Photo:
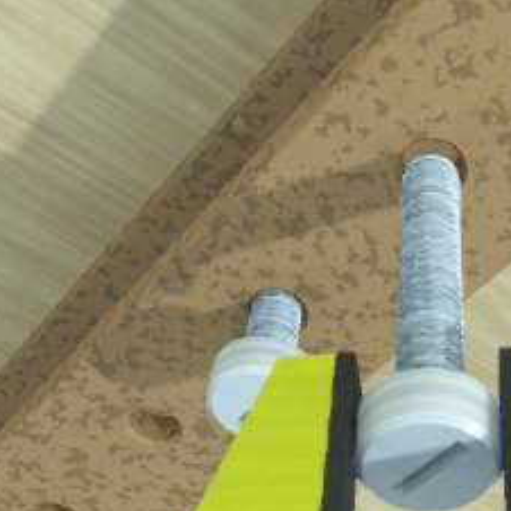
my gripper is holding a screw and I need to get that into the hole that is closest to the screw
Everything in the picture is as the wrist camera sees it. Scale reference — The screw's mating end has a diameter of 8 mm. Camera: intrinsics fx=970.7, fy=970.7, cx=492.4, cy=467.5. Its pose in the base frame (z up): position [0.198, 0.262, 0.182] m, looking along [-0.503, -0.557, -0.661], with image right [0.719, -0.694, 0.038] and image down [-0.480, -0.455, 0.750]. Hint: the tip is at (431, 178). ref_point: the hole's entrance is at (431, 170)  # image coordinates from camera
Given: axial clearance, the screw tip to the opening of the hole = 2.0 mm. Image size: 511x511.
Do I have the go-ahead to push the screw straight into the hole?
Yes. It's lined up and straight, so push it straight in.
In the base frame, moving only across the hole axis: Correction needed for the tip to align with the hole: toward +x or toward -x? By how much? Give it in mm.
0 mm
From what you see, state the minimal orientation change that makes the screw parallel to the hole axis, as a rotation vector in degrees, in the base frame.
[0, 0, 0]
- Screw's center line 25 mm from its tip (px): (430, 291)
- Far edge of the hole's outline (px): (431, 197)
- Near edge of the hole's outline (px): (431, 142)
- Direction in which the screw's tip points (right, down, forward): [-0.04, -0.75, 0.66]
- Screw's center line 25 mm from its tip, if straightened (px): (430, 292)
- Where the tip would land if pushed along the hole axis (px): (431, 170)
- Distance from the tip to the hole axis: 0 mm
